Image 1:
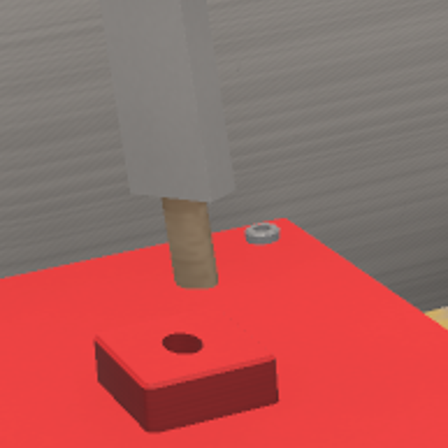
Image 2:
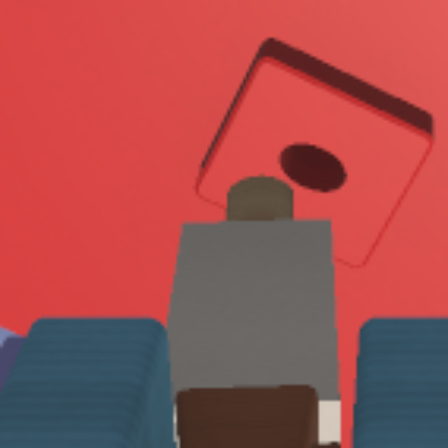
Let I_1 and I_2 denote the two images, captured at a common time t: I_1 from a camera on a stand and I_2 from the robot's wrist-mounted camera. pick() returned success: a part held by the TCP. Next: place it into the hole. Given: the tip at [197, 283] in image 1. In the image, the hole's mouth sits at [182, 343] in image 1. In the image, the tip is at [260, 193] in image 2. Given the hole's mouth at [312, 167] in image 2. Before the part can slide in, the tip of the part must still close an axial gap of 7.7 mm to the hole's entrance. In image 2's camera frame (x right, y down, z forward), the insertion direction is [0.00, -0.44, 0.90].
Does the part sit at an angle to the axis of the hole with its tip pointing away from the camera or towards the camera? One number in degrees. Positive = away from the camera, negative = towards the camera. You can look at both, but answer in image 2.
2.4
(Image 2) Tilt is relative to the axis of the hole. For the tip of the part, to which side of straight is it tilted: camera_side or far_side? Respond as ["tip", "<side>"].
["tip", "far_side"]
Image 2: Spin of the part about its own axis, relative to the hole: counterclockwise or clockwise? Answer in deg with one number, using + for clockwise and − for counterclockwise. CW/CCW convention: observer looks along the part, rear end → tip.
-27.4
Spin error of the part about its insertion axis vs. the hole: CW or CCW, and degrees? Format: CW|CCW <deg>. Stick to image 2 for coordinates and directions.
CCW 27.4
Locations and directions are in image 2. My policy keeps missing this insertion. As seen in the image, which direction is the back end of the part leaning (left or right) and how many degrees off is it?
Right, 3.7 degrees
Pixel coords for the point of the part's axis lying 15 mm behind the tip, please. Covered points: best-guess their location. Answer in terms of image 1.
[174, 143]
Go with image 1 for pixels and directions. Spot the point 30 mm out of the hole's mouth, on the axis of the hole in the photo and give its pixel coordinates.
[159, 68]
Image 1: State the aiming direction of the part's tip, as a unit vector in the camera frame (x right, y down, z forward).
[0.15, 0.98, 0.10]
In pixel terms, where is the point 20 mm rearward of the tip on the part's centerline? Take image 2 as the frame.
[254, 304]
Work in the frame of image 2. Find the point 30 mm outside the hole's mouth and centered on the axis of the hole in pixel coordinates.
[286, 342]
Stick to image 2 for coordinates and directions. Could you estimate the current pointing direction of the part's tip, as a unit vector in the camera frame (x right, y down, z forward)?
[-0.07, -0.41, 0.91]
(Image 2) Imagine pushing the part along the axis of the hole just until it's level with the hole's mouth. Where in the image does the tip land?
[269, 155]
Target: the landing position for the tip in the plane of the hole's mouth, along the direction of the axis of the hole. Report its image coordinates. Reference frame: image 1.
[202, 354]
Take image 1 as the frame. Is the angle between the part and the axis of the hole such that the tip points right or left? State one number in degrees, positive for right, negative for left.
4.1
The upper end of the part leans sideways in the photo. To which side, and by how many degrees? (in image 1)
Left, 4.1°
